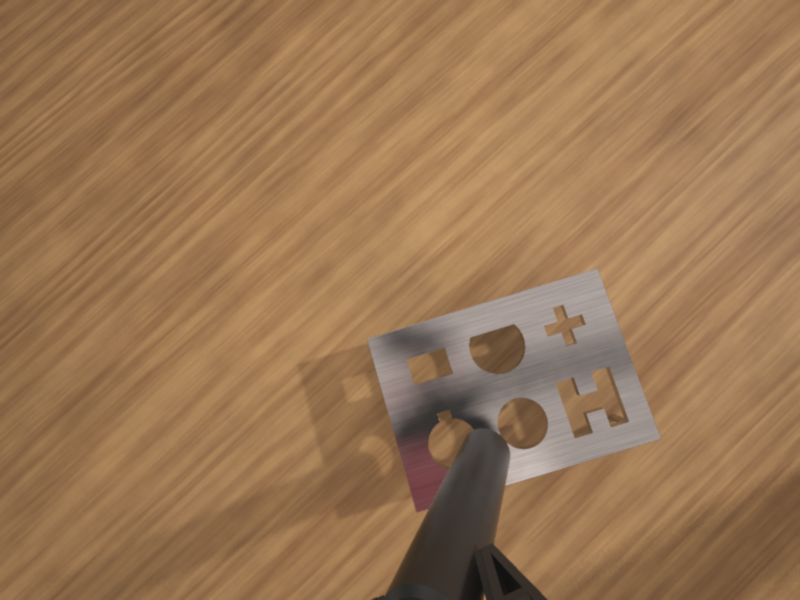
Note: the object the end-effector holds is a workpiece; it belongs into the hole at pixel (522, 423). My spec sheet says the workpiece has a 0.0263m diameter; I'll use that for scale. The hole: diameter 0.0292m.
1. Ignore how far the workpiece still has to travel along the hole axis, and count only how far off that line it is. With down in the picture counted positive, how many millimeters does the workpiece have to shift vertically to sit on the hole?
-12 mm

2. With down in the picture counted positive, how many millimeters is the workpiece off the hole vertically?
12 mm

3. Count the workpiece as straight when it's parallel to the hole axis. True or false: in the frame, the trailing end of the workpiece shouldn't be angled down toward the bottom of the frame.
True

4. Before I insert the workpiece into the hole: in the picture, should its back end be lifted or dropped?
Lifted

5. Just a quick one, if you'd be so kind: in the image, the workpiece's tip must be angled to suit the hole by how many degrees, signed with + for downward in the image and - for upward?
+7.6°

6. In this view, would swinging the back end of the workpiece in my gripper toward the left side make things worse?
Yes

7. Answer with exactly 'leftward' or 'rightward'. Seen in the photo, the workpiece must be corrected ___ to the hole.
rightward

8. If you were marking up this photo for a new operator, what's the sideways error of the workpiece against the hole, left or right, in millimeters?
Left, 23 mm
